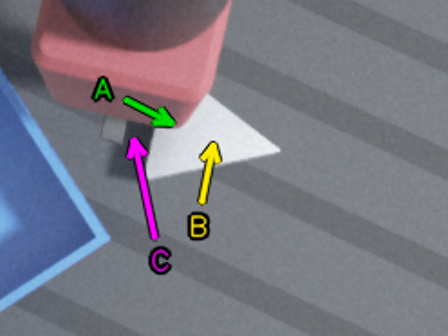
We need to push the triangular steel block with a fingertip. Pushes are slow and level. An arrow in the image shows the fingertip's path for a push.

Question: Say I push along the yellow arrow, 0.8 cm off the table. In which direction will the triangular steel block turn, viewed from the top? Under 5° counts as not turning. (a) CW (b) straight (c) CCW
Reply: c
